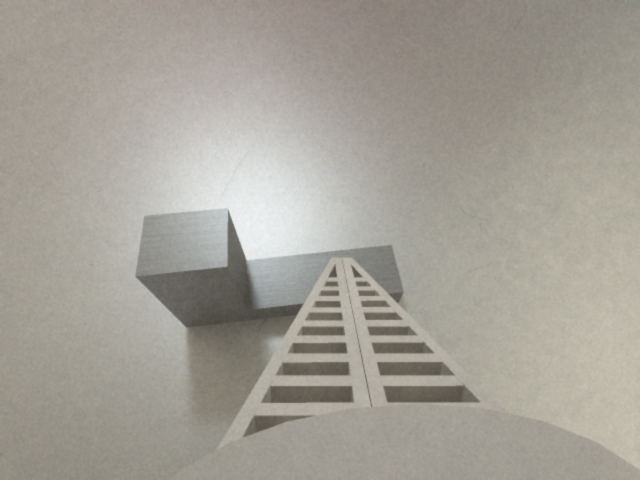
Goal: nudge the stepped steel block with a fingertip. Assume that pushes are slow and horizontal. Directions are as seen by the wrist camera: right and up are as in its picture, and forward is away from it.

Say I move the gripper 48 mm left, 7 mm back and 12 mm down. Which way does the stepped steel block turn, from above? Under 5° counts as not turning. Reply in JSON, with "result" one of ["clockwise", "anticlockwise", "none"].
{"result": "clockwise"}

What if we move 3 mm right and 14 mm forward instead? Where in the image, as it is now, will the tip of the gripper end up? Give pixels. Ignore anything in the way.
(345, 263)

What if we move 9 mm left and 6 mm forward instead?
(320, 265)

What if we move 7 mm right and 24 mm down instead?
(358, 319)
